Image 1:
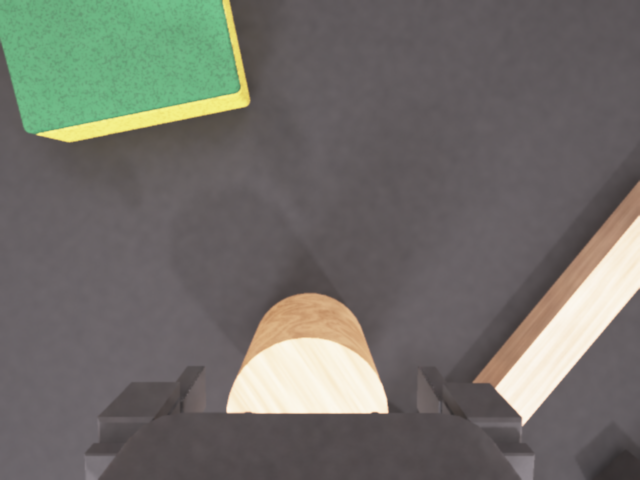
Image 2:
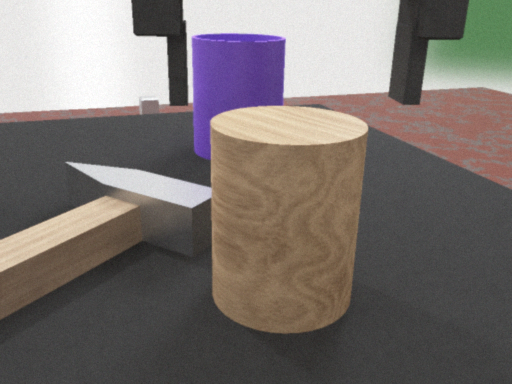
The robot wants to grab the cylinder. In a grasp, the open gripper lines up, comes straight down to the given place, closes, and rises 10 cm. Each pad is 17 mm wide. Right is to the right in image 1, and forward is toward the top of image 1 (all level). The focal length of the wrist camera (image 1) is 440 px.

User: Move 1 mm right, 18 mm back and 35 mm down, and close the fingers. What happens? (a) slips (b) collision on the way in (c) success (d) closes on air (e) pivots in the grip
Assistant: c

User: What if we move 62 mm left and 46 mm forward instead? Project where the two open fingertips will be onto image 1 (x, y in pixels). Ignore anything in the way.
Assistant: (41, 273) and (260, 274)

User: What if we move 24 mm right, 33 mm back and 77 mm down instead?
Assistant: (280, 384) and (425, 385)
